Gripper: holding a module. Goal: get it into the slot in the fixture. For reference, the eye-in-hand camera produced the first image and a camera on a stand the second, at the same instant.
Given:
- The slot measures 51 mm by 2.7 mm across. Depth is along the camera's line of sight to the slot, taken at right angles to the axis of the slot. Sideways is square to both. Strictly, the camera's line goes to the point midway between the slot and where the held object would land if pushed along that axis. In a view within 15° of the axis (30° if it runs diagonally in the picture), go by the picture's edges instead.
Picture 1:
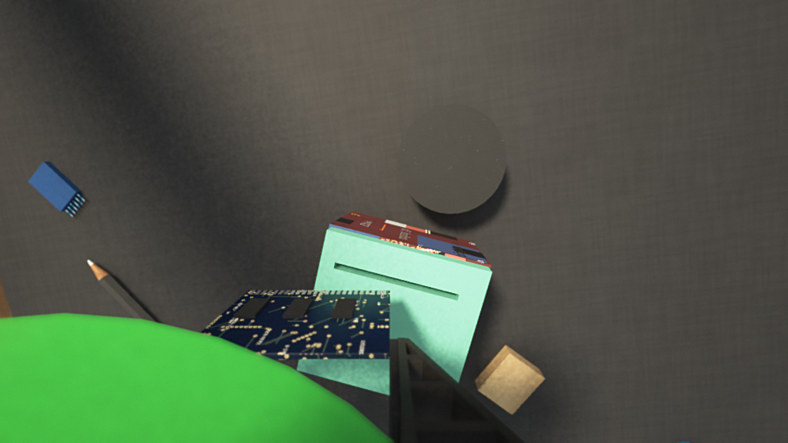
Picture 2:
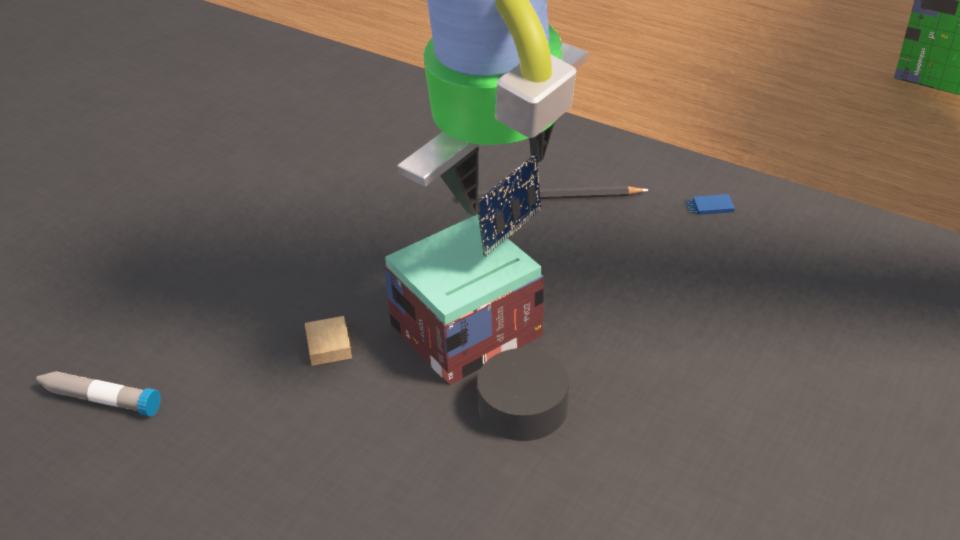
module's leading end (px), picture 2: (512,232)
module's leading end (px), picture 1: (319,292)
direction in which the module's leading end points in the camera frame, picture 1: [-0.01, -0.16, 0.99]
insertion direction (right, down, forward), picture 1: [0.07, -0.14, 0.99]
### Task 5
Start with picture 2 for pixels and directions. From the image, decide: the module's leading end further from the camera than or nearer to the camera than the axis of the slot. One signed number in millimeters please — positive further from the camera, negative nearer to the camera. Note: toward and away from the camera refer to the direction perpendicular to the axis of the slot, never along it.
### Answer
19.2
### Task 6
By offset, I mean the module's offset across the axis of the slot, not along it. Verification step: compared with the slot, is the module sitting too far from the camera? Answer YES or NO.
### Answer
YES
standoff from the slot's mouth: 15.8 mm
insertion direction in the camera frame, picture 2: [0.03, 0.76, 0.65]
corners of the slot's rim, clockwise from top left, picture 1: (334,262), (459,294), (457,300), (333,268)
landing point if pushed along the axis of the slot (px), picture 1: (331,278)
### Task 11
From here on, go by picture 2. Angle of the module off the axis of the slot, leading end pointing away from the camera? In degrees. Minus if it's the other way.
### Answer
3
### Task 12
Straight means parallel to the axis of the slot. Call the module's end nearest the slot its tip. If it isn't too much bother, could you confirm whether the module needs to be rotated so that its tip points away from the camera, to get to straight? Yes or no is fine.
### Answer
No
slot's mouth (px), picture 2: (483,276)
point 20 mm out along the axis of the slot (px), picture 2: (481,249)
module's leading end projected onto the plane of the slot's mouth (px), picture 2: (513,253)
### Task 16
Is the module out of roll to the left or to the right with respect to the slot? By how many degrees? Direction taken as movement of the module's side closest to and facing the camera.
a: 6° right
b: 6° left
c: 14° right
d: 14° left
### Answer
c
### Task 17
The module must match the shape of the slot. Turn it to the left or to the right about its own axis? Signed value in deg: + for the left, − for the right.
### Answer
14
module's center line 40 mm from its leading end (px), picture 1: (283,355)
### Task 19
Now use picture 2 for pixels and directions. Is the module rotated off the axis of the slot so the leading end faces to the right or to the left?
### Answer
right
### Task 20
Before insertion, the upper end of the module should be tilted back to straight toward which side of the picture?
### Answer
Right
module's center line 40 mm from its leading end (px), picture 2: (507,177)
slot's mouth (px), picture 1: (395,281)
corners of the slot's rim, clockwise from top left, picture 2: (444,293), (517,257), (520,260), (447,296)
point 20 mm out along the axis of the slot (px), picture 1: (392,300)
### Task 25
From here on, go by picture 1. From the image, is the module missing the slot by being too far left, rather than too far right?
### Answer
Yes
